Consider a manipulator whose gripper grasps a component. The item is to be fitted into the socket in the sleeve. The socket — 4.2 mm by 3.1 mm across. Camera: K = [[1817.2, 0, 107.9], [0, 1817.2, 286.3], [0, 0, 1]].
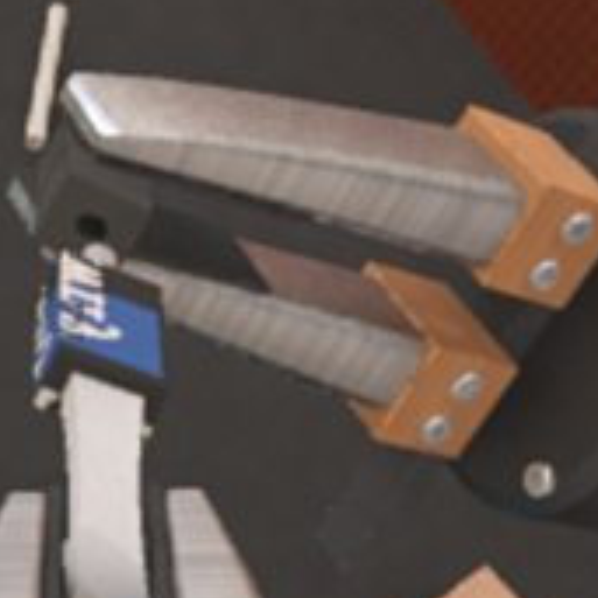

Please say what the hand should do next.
Roll the component 4° clockwise, as seen from its tail end. Move the component 1 mm left and 1 mm farther from the camera. Then guide it straight in.
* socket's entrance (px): (91, 227)
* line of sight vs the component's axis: 25°
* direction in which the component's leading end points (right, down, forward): [-0.01, -0.44, 0.90]
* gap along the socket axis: 11 mm
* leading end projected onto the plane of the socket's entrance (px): (98, 216)
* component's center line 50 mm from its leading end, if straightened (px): (103, 499)
